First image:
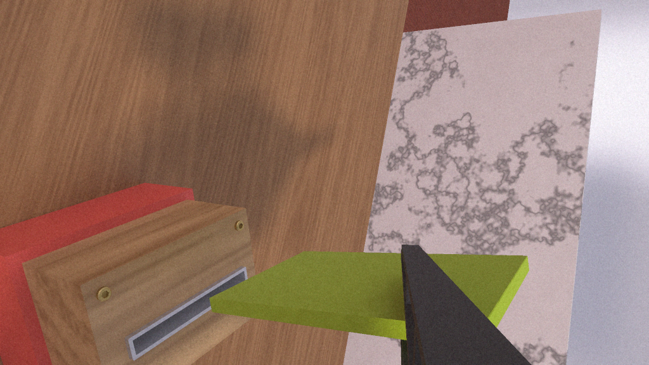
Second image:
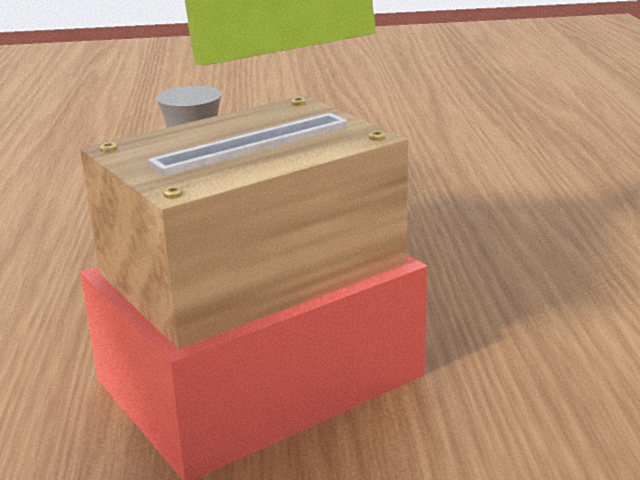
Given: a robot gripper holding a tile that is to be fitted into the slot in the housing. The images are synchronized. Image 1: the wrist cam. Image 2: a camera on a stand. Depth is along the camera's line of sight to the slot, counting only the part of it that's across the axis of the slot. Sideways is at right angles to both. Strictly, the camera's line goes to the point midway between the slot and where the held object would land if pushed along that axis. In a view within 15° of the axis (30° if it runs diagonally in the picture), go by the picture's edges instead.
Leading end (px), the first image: [263, 277]
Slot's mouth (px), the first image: [196, 307]
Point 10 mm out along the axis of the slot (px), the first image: [216, 314]
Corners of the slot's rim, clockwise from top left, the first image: [132, 340], [244, 270], [245, 282], [136, 355]
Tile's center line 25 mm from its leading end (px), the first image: [318, 281]
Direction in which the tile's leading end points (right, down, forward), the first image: [-0.81, 0.07, 0.58]
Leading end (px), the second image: [288, 48]
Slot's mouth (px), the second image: [252, 139]
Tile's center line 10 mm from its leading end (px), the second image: [283, 8]
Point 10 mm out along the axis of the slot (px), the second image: [249, 100]
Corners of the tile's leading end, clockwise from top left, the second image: [194, 64], [366, 32], [375, 33], [201, 66]
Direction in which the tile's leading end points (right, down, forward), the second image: [0.12, 0.94, 0.32]
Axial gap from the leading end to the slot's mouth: 18.4 mm
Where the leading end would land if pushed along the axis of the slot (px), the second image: [291, 117]
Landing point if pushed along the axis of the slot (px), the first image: [227, 268]
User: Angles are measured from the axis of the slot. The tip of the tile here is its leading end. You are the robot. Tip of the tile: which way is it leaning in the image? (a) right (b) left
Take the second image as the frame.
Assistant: a
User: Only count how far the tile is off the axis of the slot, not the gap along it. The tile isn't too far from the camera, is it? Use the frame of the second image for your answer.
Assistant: Yes, it is.
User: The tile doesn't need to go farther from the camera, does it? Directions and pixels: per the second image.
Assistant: No, it doesn't.
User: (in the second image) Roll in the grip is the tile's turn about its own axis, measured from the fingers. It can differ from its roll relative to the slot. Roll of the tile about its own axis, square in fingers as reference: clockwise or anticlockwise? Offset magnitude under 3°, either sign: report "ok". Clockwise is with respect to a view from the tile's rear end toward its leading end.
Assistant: Clockwise
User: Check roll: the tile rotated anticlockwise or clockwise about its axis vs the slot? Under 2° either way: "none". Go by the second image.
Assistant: Clockwise
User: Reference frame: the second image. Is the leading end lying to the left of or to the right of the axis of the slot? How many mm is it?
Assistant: 10.5 mm right
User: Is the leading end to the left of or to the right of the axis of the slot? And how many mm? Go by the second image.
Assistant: 10.5 mm right
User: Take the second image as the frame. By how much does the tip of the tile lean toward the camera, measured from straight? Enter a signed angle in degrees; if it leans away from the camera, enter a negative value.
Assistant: 7.7°
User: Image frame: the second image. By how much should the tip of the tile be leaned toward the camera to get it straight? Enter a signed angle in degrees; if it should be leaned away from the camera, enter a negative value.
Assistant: -7.7°
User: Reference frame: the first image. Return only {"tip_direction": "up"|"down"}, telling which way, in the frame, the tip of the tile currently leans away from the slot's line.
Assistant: {"tip_direction": "down"}
